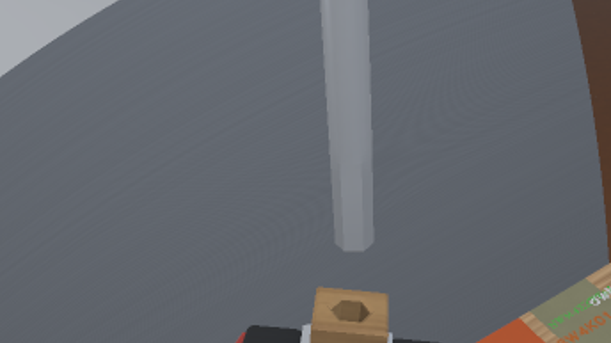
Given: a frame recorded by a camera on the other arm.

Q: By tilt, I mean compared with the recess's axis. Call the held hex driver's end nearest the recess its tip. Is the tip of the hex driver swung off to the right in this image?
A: Yes.
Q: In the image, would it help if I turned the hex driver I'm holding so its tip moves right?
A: No
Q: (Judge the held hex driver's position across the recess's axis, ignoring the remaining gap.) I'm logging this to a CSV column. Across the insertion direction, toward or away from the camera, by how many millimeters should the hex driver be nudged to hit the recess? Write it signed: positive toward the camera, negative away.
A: 1.6
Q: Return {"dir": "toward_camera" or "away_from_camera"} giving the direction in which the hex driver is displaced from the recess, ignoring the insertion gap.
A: {"dir": "away_from_camera"}
